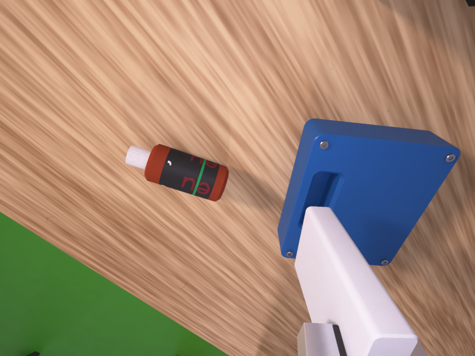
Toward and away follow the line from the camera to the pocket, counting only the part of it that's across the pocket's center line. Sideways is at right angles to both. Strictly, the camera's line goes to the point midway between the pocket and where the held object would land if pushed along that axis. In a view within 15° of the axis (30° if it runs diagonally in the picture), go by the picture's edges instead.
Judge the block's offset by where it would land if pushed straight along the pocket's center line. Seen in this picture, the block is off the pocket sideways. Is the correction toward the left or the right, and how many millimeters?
Toward the right, 10.2 mm
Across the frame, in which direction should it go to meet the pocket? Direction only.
right
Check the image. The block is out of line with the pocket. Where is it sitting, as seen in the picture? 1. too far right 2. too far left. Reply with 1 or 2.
2
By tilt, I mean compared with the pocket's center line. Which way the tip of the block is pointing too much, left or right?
It points too much to the left.
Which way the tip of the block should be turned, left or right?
It should be turned to the right.
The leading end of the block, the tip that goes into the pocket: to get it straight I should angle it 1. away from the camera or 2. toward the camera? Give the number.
2
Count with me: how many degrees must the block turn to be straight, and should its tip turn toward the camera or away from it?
6.5 degrees, toward the camera.
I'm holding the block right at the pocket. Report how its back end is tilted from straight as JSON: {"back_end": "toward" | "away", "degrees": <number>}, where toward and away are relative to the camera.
{"back_end": "toward", "degrees": 6.5}
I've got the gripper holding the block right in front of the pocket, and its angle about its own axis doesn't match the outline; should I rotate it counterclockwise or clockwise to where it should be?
Rotate it 2.1° clockwise.
